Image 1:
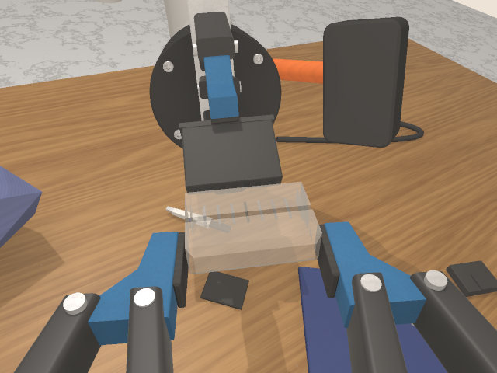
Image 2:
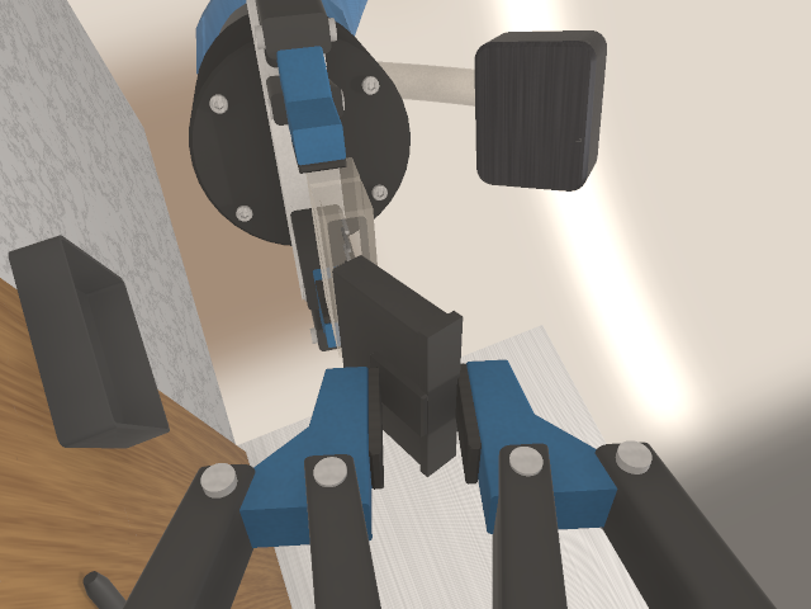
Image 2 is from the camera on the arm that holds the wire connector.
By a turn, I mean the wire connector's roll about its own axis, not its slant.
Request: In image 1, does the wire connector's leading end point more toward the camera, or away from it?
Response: Toward
